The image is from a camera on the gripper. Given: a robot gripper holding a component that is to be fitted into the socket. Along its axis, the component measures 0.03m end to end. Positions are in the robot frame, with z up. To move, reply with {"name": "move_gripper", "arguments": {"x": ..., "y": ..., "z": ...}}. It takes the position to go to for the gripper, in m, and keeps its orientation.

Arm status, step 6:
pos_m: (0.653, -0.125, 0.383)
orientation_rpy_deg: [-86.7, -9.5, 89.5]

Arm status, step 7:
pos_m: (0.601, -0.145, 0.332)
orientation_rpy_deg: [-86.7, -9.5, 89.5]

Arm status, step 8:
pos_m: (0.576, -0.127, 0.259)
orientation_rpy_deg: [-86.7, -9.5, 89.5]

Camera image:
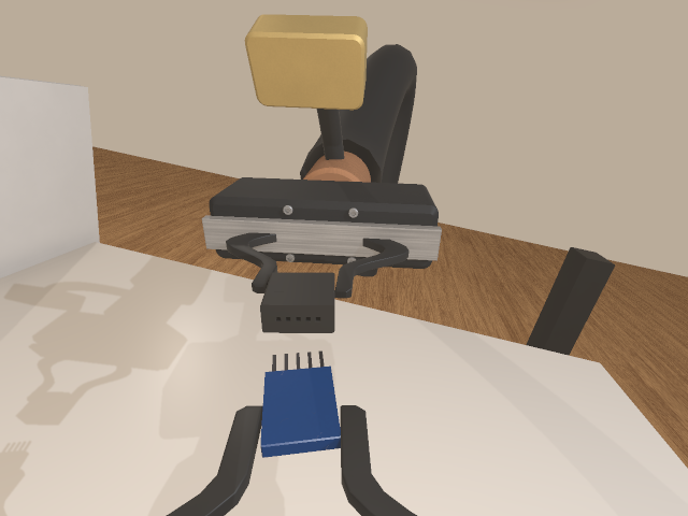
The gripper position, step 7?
(0.601, -0.145, 0.332)

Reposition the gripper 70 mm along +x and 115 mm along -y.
{"name": "move_gripper", "arguments": {"x": 0.646, "y": -0.242, "z": 0.259}}

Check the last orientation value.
[-86.7, -9.5, 89.5]
